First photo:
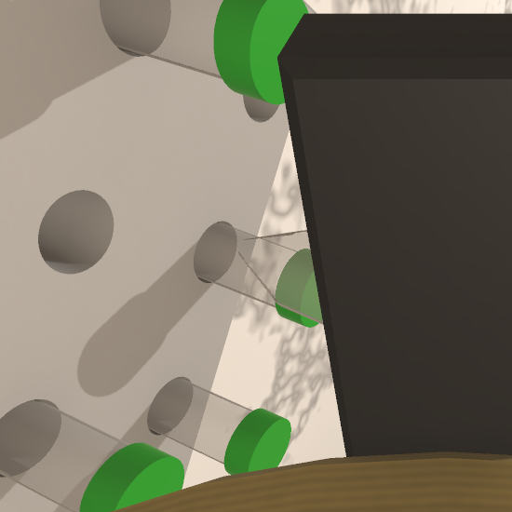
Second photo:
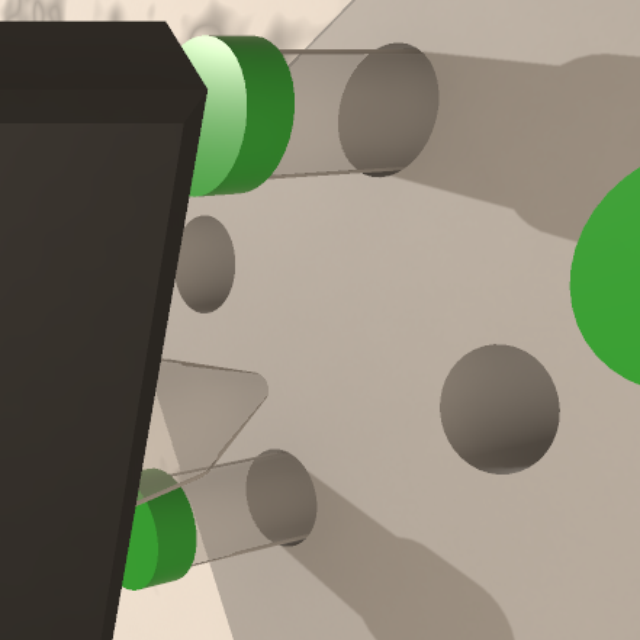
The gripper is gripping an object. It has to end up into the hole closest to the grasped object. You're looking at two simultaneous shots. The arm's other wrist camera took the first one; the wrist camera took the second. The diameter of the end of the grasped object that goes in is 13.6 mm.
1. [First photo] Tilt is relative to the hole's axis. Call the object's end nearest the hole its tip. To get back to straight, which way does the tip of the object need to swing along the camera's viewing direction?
Toward the camera
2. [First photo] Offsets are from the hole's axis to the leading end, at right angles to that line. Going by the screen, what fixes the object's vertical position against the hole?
Bring it lower
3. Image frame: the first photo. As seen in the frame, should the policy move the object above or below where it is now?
Below
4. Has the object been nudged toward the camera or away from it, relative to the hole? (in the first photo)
Away from it
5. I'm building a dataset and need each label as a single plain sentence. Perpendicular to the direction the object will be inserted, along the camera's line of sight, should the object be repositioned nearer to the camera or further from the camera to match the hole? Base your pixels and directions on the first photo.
It should be repositioned nearer to the camera.
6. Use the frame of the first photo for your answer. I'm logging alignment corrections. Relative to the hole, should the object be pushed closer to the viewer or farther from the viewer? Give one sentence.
It should be pushed closer to the viewer.
